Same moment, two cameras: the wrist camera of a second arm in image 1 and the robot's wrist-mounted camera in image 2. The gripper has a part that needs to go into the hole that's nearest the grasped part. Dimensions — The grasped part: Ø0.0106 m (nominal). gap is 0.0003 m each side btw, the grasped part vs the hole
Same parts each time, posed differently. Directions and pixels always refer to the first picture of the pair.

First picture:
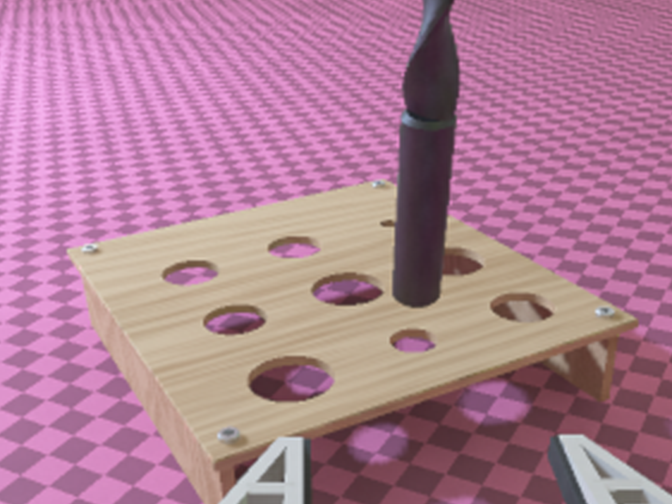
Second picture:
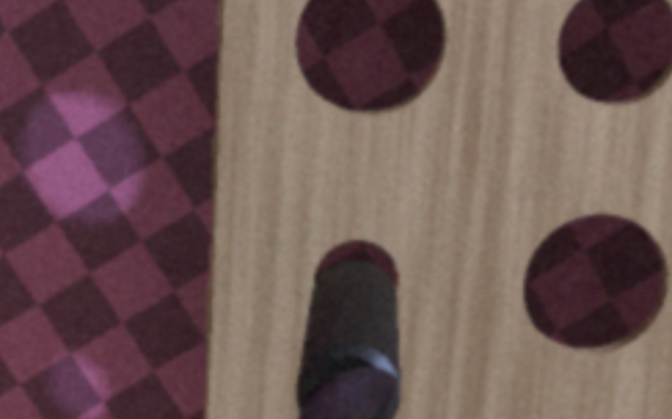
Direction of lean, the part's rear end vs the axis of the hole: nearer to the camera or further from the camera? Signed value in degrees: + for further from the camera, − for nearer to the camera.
-10

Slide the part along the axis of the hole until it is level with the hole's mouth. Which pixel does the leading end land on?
(415, 345)

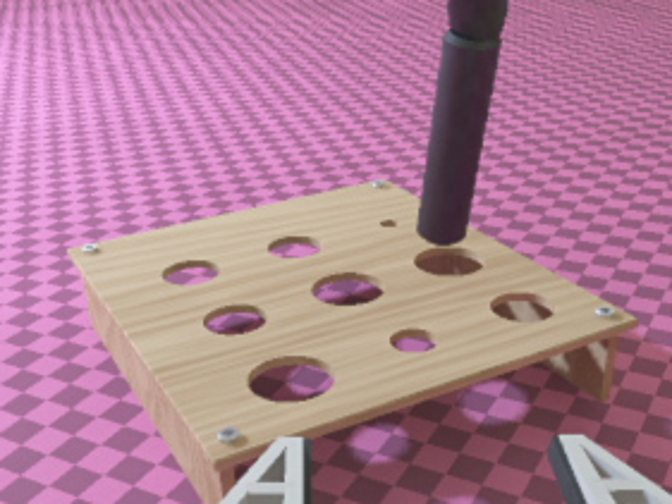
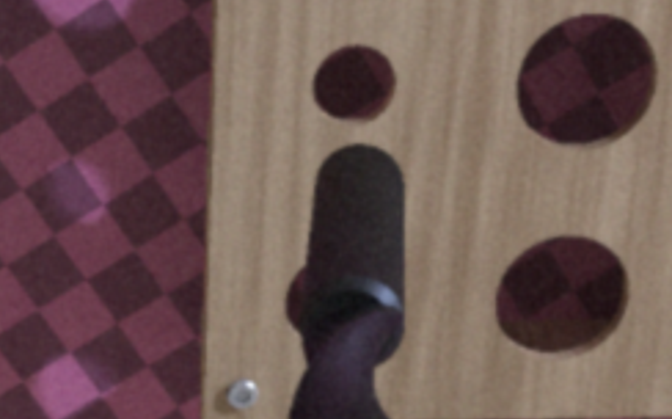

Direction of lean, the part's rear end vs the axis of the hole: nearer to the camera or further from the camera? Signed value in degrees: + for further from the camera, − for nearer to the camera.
-9

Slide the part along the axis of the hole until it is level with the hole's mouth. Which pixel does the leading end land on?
(437, 342)
